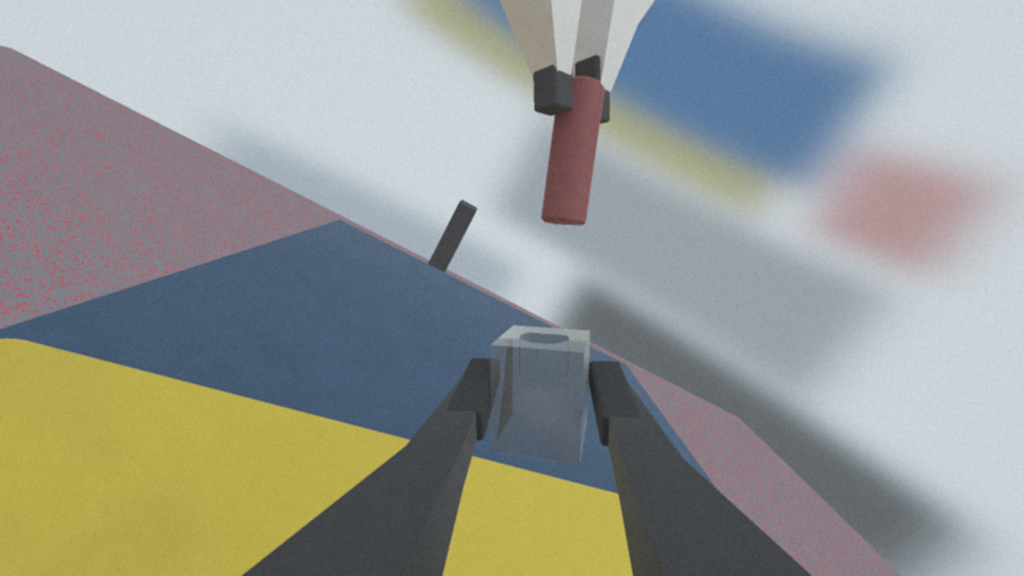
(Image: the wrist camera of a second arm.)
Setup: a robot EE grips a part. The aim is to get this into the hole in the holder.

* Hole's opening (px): [544, 337]
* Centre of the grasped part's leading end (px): [562, 223]
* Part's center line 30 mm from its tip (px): [579, 102]
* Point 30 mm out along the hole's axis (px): [546, 222]
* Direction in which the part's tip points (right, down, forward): [-0.13, 0.99, 0.09]
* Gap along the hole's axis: 29.7 mm
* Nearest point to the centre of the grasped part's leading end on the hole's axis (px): [546, 223]
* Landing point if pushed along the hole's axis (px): [559, 336]
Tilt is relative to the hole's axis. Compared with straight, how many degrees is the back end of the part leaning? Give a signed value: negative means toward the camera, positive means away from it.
+3.5°
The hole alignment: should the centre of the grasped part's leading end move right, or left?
Left
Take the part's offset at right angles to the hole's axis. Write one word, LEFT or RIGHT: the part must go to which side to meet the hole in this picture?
LEFT
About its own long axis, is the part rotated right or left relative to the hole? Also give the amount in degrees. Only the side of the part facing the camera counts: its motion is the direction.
Left, 29.3°
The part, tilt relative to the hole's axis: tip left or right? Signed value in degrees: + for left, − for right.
6.3
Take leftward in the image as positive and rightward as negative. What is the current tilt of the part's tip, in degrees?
6.3°
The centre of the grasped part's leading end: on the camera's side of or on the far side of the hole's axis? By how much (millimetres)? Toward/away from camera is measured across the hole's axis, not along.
Far side, 1.1 mm
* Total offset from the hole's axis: 4.3 mm
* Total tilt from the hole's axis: 7.2°
